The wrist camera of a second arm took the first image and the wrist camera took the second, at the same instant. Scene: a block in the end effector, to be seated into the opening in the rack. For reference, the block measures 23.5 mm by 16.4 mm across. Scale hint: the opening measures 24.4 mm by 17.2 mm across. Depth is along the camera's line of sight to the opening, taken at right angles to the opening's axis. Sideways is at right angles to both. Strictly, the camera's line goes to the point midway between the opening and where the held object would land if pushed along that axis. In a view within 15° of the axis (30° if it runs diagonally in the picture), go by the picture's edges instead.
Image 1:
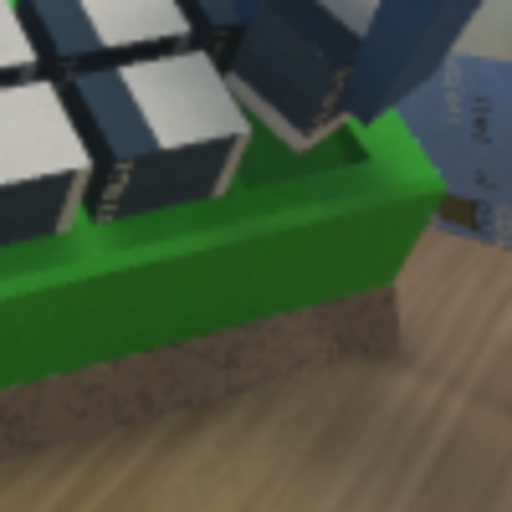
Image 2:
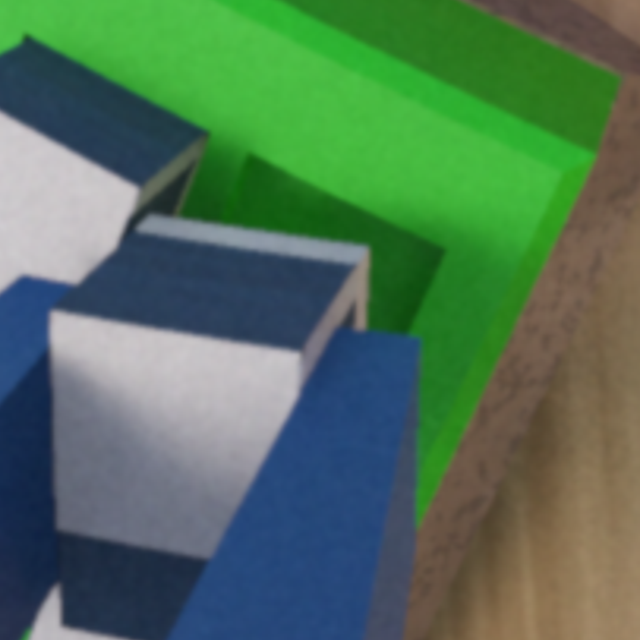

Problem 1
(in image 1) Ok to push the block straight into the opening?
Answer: Not yet. Twist the block 20° clockwise, as seen from its tail end. Then slide it straight in.

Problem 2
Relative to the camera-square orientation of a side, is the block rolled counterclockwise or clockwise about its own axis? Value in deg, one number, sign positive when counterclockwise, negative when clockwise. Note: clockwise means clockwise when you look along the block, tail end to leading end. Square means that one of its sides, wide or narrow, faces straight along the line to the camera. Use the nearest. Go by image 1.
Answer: -22
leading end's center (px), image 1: x=306, y=88
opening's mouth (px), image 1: x=284, y=133
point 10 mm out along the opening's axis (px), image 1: x=302, y=93
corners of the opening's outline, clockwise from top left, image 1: x=197, y=106, x=319, y=80, x=371, y=159, x=246, y=189
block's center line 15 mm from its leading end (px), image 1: x=336, y=26
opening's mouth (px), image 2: x=291, y=329
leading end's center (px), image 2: x=254, y=379
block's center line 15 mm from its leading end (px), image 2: x=196, y=464
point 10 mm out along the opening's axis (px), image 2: x=258, y=375
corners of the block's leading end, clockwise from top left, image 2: x=151, y=214, x=369, y=246, x=358, y=534, x=150, y=499
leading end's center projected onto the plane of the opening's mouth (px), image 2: x=291, y=326
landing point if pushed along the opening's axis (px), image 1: x=285, y=132
